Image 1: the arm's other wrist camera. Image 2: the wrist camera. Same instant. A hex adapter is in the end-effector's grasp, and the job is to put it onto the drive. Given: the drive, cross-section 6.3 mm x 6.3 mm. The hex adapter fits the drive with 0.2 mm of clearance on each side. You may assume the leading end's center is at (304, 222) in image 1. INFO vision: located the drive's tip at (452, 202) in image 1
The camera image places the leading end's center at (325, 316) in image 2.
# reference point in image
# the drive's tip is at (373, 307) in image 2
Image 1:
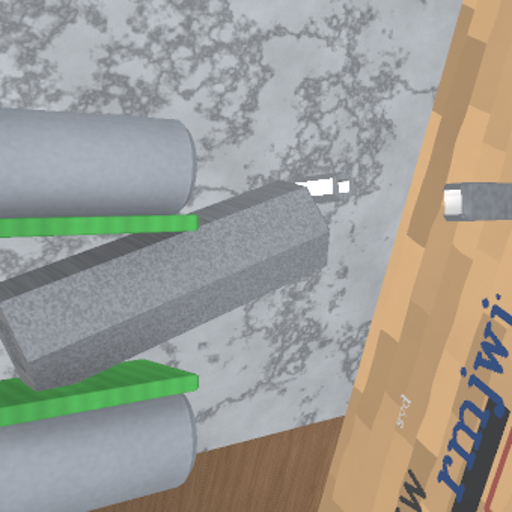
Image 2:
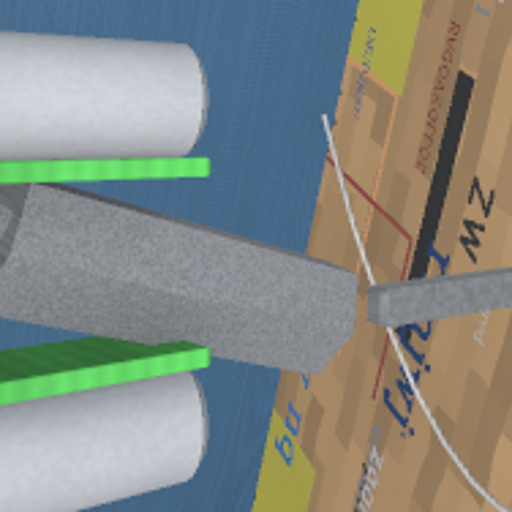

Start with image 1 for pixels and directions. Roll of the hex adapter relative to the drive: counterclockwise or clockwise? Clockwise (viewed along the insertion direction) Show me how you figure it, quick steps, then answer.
Across its leading end, its midline runs from (294, 182) to (314, 260)
Matched to the drive, that would run from (290, 181) to (318, 261)
So it's rolled about 10° clockwise
=> Clockwise
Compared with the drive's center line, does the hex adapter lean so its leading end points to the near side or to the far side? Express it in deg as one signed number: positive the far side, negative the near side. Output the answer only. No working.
-6
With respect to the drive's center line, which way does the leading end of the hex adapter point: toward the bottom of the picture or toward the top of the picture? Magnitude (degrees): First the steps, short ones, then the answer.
Leading end at (304, 222)
30 mm back along its center line: (107, 304)
If it were straight, that would be at (100, 228)
The difference has a component of 77.9 px toward the bottom of the picture
At about 7.58 px/mm, that's 77.9 / 7.58 = 10.3 mm
Its back end leans asin(10.3 / 30) = 20° that way, so its leading end points toward the top of the picture
=> 20 degrees up
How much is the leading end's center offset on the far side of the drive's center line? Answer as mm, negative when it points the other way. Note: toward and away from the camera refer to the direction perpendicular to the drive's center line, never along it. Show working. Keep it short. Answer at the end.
Image 1: leading end at (304, 222), drive at (452, 202)
Image 2: leading end at (325, 316), drive at (373, 307)
Let g be the gap along the axis, d the offset away from image 1's camera, and s the offset downward in image 1
s ≈ 2.7 mm
In image 1 it looks 23.6 mm out along the axis: 0.74 g + 0.68 d - 0.01 s = 23.6
In image 2 it looks 6.4 mm out along the axis: 0.88 g - 0.47 d - 0.09 s = 6.4
Solving: g = 16.5 mm, d = 16.8 mm
=> +16.8
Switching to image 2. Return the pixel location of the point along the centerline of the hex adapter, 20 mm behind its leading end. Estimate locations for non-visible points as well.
(185, 283)
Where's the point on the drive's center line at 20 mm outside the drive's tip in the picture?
(249, 325)
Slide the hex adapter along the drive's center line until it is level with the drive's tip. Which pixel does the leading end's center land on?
(430, 300)
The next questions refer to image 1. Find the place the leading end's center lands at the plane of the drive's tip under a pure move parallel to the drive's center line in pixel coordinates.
(387, 219)
